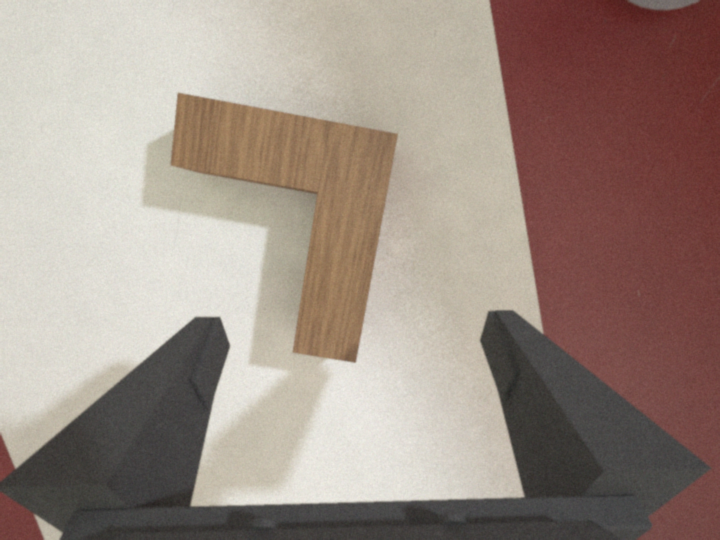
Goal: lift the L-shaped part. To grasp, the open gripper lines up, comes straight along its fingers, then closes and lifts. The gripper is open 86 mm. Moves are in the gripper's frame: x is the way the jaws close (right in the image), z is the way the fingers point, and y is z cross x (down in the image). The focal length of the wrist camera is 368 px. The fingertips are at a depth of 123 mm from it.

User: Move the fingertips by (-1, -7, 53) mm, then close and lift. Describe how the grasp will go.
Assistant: It's held firmly, and lifts cleanly.

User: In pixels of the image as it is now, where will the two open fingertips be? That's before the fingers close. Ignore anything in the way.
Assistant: (251, 227) and (449, 223)

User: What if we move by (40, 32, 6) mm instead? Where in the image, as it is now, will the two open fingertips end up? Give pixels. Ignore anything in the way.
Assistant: (348, 372) and (562, 367)

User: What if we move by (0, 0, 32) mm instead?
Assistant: (246, 271) and (461, 267)

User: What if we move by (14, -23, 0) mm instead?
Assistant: (256, 276) and (546, 270)

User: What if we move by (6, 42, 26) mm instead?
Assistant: (276, 349) and (462, 345)

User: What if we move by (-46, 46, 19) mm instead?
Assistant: (158, 371) and (350, 366)

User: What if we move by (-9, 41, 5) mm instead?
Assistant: (231, 390) and (439, 385)

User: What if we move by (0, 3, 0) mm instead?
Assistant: (228, 336) and (481, 331)

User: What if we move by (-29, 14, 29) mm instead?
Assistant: (181, 303) and (387, 298)
